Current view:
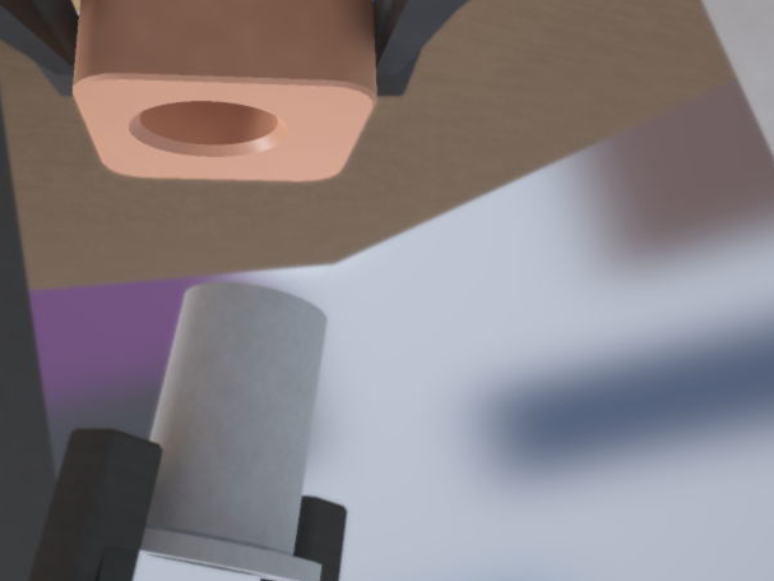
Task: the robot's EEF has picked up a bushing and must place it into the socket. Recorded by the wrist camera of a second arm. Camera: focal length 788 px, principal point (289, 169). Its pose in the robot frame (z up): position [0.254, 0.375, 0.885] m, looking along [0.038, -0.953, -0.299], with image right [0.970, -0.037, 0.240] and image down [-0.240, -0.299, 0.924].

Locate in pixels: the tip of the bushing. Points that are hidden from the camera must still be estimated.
(255, 310)
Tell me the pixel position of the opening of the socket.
(209, 131)
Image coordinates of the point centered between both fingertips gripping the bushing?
(225, 472)
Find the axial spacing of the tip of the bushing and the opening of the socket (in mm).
28 mm
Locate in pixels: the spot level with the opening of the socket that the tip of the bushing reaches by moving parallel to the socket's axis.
(257, 101)
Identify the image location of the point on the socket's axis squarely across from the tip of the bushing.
(203, 321)
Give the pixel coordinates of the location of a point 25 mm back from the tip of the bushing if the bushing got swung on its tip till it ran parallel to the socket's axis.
(253, 529)
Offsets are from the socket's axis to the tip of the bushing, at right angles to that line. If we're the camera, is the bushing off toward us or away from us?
toward us
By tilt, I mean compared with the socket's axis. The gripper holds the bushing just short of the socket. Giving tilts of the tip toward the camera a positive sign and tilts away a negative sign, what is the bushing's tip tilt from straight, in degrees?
-10°
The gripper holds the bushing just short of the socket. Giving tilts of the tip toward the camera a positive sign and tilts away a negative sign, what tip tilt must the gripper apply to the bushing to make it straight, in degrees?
+10°
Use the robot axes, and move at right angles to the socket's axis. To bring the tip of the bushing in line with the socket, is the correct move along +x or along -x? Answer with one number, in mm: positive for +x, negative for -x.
-8
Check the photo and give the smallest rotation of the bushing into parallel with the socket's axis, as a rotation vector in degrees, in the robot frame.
[11, 9, 3]
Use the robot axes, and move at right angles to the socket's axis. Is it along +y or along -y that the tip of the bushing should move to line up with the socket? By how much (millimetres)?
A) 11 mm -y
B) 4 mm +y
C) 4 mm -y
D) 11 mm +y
A
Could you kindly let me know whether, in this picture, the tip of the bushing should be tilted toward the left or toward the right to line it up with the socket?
The tip should be tilted toward the left.
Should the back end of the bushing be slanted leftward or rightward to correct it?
It should be slanted rightward.
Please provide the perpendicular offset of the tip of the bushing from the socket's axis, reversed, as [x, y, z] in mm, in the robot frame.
[-7.9, -11.1, -1.9]
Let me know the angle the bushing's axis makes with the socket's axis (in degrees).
15 degrees
